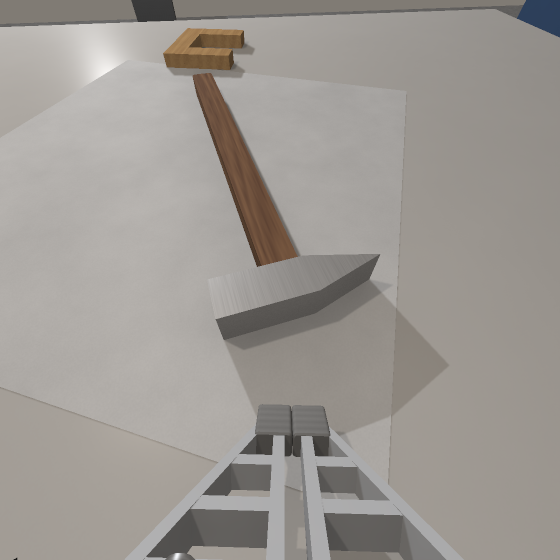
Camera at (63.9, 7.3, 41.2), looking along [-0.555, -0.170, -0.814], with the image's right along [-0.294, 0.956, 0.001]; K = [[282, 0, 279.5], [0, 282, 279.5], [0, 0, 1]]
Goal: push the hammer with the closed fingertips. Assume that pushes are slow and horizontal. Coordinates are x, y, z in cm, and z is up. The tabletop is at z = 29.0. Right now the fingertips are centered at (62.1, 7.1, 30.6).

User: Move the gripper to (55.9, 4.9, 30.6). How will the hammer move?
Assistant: It slides along with almost no turn.

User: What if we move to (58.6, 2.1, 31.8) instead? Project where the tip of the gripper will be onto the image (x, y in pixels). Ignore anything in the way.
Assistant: (195, 279)

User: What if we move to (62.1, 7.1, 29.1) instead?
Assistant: (289, 422)

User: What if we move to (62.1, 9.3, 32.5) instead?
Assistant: (368, 427)
